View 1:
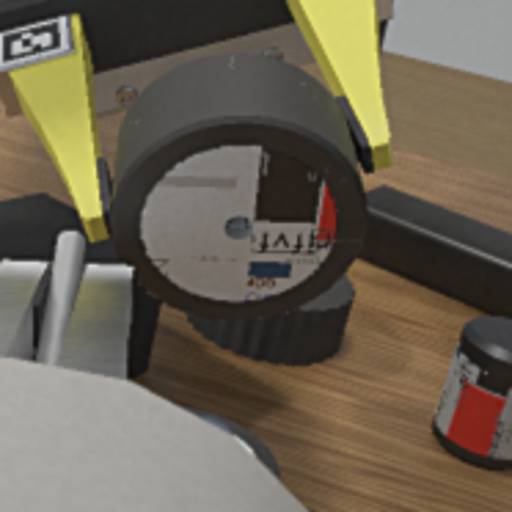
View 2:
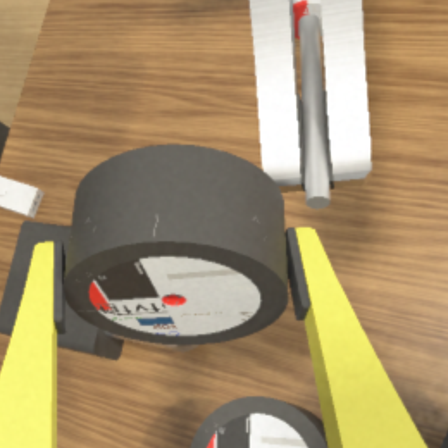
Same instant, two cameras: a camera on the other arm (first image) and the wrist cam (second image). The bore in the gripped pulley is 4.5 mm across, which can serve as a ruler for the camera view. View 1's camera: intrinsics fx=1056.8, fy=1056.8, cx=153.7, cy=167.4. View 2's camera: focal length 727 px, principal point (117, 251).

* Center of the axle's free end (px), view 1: (72, 242)
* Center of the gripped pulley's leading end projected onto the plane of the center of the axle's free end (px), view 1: (239, 230)
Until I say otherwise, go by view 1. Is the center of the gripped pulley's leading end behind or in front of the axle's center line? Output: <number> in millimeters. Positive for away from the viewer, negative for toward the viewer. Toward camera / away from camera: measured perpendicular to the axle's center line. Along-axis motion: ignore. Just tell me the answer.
-4.0
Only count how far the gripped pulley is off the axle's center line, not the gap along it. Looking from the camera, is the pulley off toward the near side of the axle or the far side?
Near side
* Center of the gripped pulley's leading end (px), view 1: (238, 228)
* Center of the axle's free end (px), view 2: (317, 202)
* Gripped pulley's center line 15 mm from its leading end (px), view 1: (234, 172)
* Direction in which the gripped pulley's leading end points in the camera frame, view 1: [-0.02, 0.56, -0.83]
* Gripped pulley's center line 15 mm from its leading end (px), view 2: (174, 277)
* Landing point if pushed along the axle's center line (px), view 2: (178, 204)
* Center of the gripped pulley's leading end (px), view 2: (177, 207)
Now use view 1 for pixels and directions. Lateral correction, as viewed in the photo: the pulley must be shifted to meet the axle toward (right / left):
Left
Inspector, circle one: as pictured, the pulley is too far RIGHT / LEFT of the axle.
Right
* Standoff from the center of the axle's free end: 0.7 mm
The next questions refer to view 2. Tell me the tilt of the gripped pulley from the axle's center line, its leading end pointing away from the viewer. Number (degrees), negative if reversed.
+1.5
